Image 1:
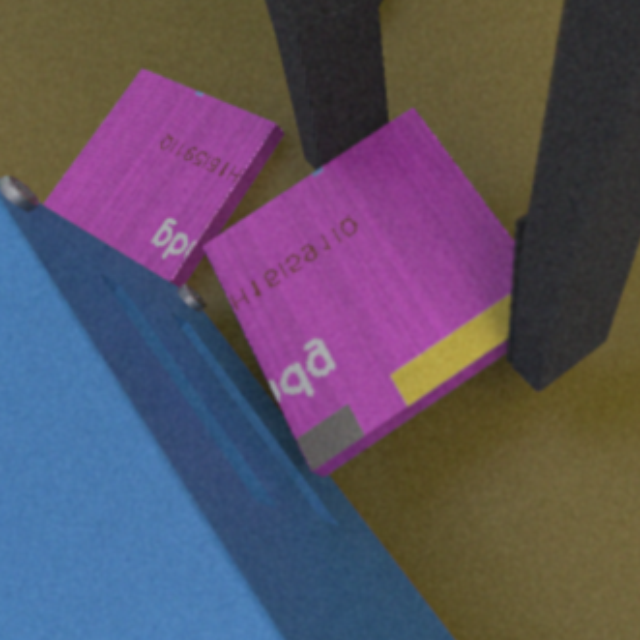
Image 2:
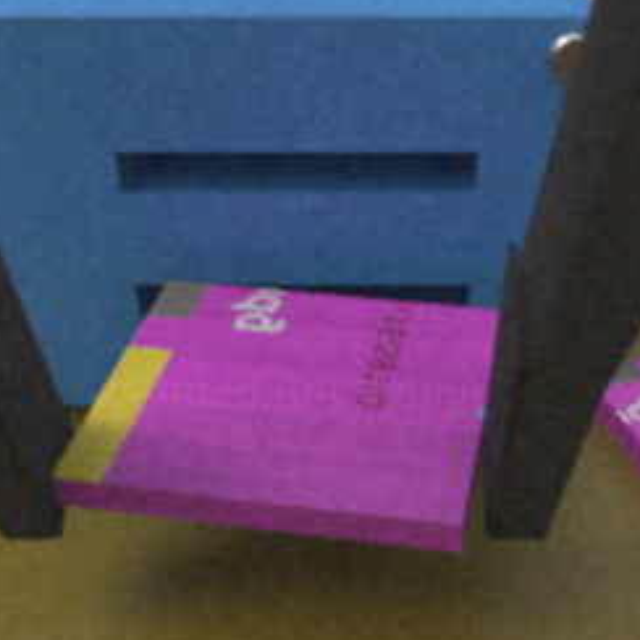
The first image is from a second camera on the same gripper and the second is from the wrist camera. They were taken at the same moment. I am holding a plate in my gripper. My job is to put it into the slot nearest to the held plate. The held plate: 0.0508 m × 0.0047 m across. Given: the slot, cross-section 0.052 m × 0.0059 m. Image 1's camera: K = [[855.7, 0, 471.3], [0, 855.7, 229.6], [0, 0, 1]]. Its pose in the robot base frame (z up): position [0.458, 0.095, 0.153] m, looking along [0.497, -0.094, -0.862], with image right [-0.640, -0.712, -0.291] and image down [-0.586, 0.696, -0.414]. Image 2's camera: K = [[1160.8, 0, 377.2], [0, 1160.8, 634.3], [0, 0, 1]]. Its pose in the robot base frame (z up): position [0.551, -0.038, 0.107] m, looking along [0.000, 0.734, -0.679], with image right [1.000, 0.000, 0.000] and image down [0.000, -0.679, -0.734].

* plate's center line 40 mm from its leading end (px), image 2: (269, 473)
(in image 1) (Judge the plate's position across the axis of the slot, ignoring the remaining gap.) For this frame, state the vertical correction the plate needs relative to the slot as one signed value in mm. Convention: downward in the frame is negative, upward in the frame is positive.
-6 mm
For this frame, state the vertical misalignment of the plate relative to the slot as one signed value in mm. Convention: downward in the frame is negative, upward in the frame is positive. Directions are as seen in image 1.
+6 mm
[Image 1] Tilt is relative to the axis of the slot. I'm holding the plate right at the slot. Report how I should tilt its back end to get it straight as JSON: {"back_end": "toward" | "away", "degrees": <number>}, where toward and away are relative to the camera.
{"back_end": "away", "degrees": 2.8}
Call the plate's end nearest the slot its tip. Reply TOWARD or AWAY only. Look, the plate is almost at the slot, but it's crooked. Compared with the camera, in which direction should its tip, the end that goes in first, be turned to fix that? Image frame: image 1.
TOWARD
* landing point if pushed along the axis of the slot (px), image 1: (223, 386)
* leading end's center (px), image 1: (258, 353)
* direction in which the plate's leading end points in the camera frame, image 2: [0.18, -0.71, 0.68]
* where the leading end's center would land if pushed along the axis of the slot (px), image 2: (335, 283)
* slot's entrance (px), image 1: (248, 410)
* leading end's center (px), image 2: (333, 309)
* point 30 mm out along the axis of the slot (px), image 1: (371, 291)
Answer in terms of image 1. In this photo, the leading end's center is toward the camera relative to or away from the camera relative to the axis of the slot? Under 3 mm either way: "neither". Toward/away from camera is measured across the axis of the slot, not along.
neither
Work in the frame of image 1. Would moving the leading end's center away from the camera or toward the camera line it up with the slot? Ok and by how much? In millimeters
0 mm
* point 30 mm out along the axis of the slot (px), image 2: (293, 405)
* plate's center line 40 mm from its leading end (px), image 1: (446, 227)
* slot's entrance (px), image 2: (303, 303)
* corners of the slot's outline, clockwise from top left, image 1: (169, 311), (187, 321), (338, 524), (322, 520)
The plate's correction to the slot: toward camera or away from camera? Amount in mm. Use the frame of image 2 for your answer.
Away from camera, 4 mm.
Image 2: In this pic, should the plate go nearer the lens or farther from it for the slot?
Farther
